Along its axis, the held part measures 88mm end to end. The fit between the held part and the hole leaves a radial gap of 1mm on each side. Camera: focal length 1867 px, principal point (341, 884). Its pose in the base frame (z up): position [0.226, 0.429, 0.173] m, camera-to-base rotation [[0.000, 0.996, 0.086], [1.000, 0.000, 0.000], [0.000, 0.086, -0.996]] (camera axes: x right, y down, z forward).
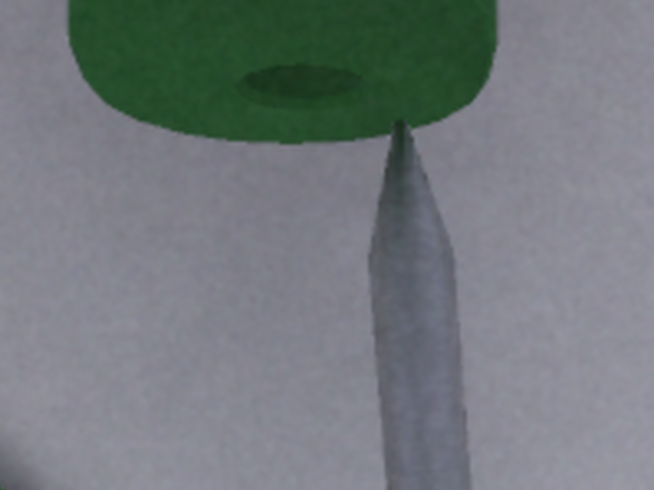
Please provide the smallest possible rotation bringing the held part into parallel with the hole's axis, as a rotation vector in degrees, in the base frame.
[0, 0, -5]

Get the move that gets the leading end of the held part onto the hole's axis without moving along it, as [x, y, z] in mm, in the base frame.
[0.0, -6.7, -1.0]

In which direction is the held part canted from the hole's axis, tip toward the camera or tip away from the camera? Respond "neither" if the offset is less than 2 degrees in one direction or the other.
neither

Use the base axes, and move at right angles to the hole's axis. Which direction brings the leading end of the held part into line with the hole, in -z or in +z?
-z
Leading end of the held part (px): (400, 121)
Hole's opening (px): (302, 88)
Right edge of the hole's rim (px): (360, 88)
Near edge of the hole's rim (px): (301, 68)
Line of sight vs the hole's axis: 72 degrees
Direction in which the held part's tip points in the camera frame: [-0.08, -0.99, -0.09]
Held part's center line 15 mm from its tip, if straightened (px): (399, 345)
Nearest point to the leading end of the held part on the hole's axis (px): (303, 126)
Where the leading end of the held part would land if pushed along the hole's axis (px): (400, 83)
